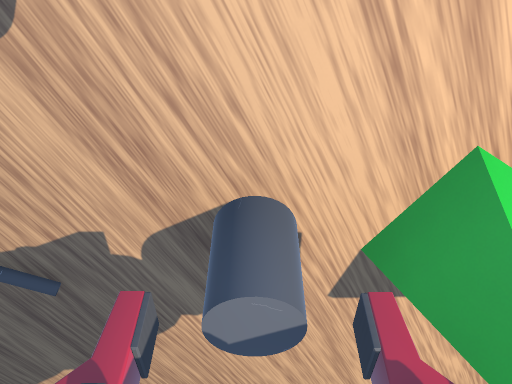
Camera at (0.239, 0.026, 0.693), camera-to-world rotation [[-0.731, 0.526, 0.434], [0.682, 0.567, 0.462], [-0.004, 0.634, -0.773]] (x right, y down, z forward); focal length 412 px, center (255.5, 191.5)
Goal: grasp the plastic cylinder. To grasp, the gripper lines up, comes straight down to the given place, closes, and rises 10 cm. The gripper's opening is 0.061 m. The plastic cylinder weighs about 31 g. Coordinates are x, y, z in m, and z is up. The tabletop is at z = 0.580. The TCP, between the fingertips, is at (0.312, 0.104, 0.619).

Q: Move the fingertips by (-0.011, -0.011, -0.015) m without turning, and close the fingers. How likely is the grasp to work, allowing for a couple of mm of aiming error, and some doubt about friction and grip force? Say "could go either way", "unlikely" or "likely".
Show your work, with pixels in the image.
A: Open fingertips: (157, 235) and (355, 236)
Their height above the table: 0.024 m
Way in: clear.
The fingers overlap it by 0.020 m from their tips.
They only catch its edge, so the first finger pushes it aside.
Answer: unlikely

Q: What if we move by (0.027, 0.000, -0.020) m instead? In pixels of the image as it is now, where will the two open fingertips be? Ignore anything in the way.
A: (119, 292) and (284, 293)

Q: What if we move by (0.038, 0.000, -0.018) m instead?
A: (101, 308) and (263, 308)
